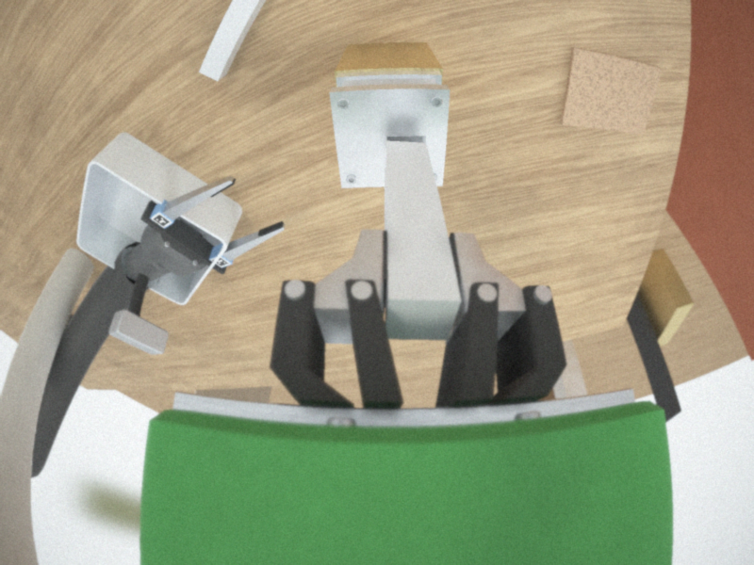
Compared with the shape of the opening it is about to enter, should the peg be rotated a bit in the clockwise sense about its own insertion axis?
No
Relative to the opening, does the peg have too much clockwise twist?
Yes.
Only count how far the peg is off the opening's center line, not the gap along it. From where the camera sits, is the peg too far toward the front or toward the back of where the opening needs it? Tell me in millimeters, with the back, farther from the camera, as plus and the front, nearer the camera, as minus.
-5 mm
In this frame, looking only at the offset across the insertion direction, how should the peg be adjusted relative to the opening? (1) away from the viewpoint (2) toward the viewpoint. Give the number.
1
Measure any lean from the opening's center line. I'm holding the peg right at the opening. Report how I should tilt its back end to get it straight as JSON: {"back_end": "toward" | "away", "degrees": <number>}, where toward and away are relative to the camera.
{"back_end": "away", "degrees": 2.8}
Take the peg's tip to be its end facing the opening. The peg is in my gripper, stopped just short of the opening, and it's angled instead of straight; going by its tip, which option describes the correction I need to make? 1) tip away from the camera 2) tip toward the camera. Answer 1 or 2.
2
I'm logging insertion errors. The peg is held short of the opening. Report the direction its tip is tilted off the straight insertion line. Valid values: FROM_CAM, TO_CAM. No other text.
FROM_CAM
